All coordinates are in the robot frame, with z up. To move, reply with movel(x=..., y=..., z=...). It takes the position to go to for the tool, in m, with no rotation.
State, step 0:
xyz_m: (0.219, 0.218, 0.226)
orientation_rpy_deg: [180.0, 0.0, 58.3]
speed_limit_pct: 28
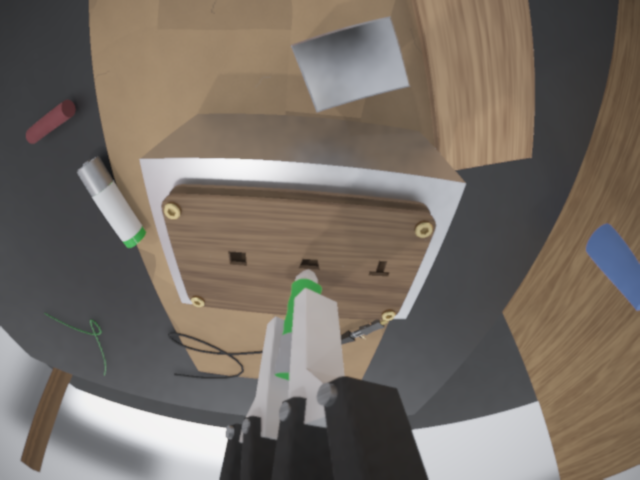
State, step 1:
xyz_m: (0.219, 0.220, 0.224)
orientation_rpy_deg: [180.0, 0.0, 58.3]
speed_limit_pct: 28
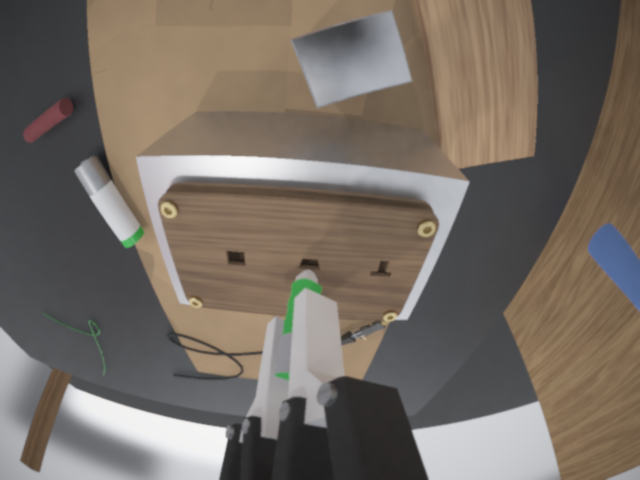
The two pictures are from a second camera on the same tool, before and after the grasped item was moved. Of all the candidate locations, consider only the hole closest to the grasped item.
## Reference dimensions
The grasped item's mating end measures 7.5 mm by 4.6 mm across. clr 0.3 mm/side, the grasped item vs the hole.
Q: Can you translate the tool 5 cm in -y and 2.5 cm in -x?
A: movel(x=0.194, y=0.170, z=0.224)
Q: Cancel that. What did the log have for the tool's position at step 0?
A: (0.219, 0.218, 0.226)
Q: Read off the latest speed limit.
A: 28%
